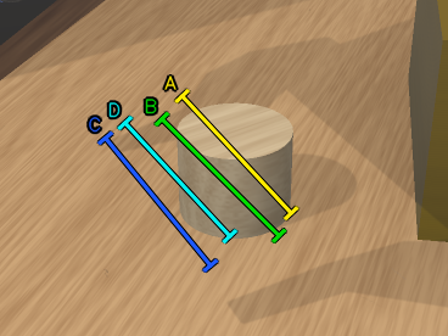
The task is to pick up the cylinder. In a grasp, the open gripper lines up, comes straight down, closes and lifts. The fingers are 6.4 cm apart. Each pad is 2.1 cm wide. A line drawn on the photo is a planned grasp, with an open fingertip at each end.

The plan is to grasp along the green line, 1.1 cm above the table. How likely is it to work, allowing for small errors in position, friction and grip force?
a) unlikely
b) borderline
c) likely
c
